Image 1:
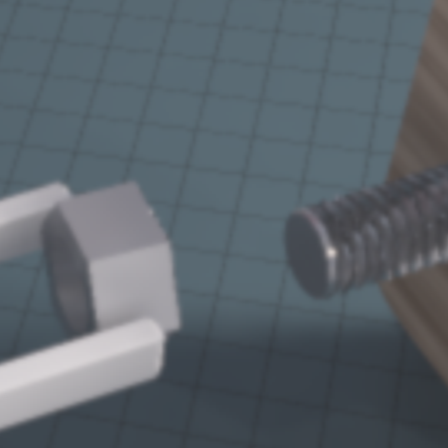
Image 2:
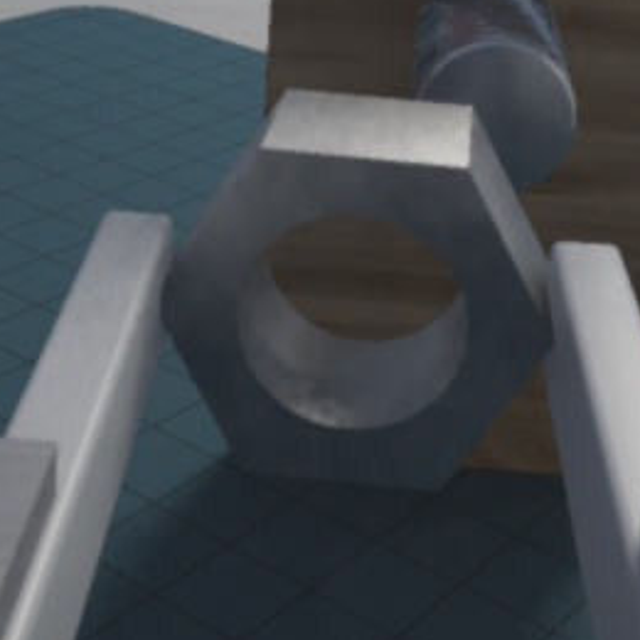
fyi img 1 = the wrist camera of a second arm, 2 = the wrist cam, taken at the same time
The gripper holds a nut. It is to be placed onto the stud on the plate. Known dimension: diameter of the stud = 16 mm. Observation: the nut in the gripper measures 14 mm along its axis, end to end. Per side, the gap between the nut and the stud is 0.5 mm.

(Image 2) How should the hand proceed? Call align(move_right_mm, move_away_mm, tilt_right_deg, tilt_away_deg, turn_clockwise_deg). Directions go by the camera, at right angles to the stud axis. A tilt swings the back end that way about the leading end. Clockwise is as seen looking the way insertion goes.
align(11.3, -2.8, 3, 0, 0)
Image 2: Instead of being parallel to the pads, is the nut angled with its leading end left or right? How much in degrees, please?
Right, 4°
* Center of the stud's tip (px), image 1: (306, 255)
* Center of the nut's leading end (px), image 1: (146, 265)
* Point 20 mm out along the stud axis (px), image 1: (191, 290)
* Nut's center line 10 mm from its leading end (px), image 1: (89, 280)
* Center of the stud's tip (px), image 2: (495, 118)
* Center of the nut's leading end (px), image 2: (368, 246)
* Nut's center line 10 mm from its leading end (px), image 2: (356, 301)
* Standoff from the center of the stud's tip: 22.4 mm
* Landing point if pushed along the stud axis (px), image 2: (377, 147)
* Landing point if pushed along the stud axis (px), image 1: (270, 227)
